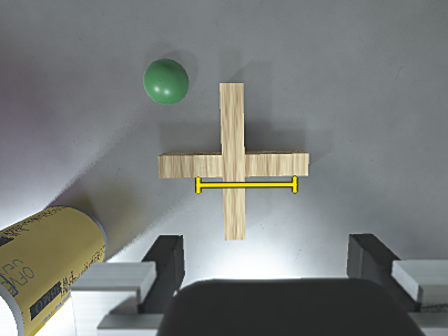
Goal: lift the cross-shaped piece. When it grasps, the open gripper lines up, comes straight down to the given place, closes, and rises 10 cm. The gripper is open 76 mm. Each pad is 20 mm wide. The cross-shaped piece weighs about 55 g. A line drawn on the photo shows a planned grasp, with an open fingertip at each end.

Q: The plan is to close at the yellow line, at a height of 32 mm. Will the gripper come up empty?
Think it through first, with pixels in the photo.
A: Open fingertips: (198, 185) and (294, 184)
Way in: clear.
Between the pads: nothing. They close 11 mm short of it.
Answer: Yes
